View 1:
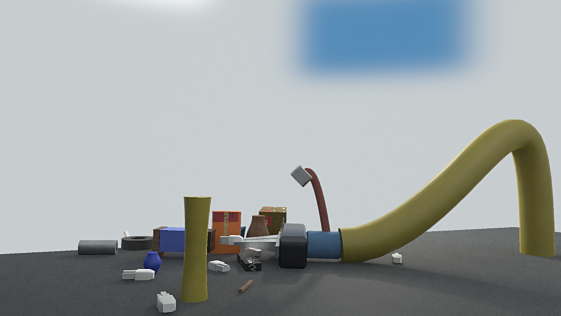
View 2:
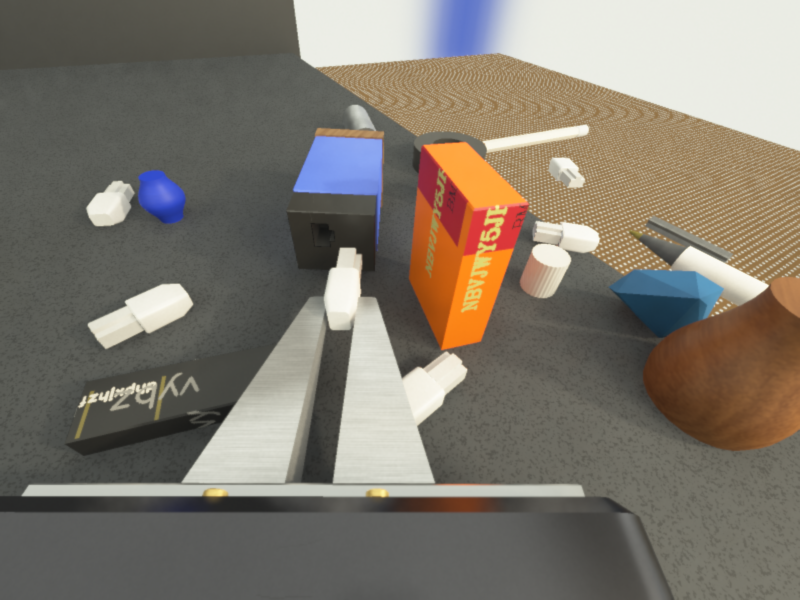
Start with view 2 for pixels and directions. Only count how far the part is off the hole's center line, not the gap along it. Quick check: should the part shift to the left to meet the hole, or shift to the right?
It should shift to the left.
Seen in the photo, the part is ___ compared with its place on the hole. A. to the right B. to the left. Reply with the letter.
A
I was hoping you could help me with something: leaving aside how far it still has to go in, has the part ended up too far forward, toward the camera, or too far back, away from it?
back
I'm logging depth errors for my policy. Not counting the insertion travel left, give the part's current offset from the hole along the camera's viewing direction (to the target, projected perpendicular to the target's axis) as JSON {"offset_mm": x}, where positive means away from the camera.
{"offset_mm": 1}
